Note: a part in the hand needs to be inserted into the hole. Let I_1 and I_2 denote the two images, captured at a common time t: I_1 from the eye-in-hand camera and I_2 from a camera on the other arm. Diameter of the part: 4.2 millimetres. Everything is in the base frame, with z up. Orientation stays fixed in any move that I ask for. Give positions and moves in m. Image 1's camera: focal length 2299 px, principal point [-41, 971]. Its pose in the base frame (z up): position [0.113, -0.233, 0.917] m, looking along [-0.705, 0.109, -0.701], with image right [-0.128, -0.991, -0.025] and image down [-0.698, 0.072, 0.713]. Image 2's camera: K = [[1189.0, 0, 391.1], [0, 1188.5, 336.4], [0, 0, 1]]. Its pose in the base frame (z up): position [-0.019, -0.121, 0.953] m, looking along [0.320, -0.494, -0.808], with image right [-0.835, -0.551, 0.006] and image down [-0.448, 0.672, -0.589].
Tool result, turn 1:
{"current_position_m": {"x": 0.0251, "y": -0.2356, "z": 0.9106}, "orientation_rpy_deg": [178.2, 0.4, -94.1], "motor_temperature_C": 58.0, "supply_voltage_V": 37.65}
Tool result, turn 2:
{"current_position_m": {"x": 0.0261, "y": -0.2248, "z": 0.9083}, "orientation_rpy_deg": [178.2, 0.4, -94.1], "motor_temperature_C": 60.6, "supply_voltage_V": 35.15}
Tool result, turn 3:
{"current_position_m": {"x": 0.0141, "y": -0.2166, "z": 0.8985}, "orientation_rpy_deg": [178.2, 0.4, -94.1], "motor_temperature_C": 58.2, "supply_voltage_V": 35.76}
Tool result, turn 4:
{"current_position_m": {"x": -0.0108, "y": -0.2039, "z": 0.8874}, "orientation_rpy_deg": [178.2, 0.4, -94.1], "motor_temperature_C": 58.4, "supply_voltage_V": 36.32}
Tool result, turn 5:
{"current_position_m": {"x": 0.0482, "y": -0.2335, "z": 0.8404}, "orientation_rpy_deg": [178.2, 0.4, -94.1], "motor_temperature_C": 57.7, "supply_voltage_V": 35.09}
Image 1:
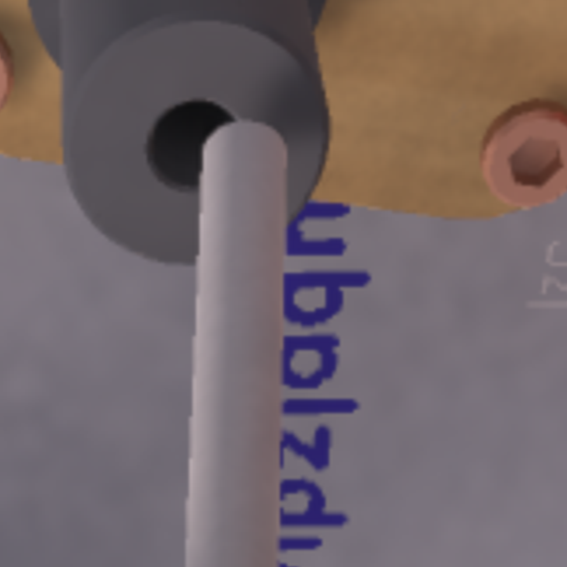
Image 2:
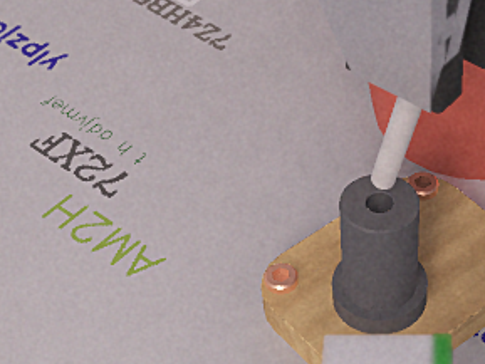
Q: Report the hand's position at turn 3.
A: {"x": 0.0141, "y": -0.2166, "z": 0.8985}
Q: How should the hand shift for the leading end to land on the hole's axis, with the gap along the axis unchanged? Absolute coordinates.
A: {"x": 0.0472, "y": -0.2311, "z": 0.8404}
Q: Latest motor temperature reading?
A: 57.7 C
